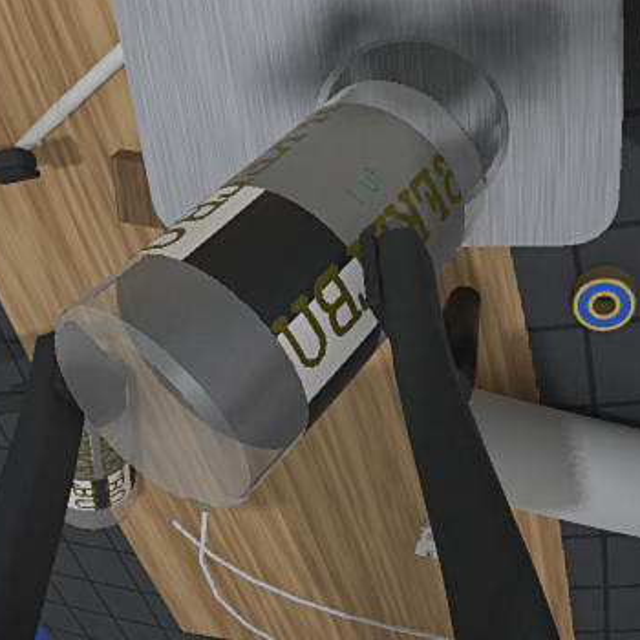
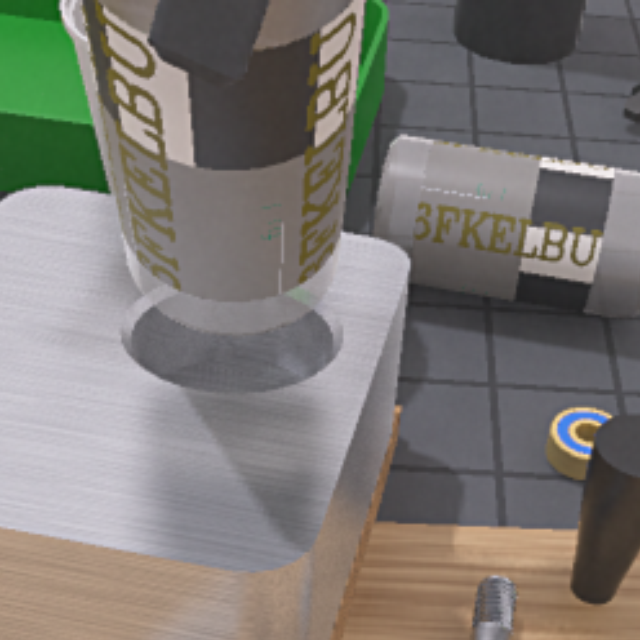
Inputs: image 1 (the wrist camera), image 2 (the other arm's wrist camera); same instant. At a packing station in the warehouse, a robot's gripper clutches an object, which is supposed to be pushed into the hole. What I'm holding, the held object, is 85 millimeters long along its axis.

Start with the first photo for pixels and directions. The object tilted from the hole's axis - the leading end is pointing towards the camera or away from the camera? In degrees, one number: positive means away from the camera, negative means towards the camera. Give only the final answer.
-13

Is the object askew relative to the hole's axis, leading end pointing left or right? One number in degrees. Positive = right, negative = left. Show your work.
Leading end at (403,163)
50 mm back along its center line: (269,296)
If it were straight, that would be at (367,290)
The difference has a component of 94.5 px left
At about 5.62 px/mm, that's 94.5 / 5.62 = 16.8 mm
Its back end leans asin(16.8 / 50) = 20° that way, so its leading end points right
Answer: 20
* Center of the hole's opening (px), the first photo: (411,130)
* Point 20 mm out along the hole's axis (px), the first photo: (401,166)
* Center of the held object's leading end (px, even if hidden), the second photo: (233,253)
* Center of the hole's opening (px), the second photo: (233,329)
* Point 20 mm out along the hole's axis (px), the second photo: (231,242)
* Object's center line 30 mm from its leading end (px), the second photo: (229,141)
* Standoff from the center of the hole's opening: 17.7 mm
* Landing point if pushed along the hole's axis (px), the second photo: (235,329)
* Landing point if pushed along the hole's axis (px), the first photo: (411,132)
